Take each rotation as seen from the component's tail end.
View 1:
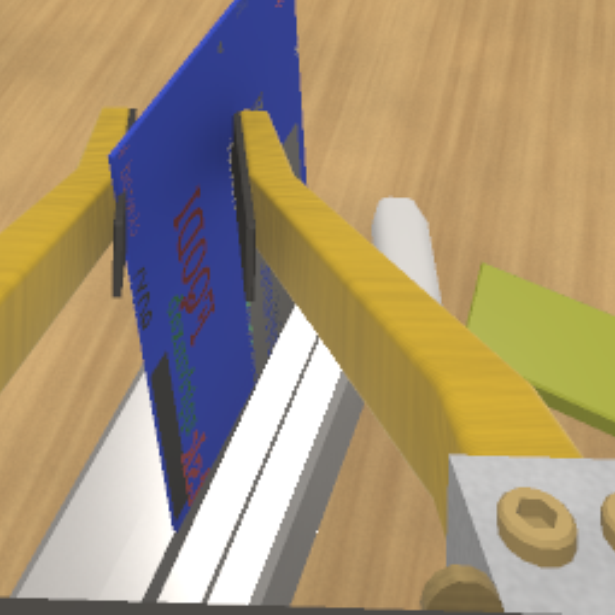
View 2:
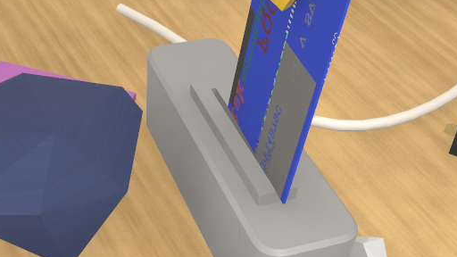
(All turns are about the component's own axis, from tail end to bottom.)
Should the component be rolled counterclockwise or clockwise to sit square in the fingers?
Counterclockwise
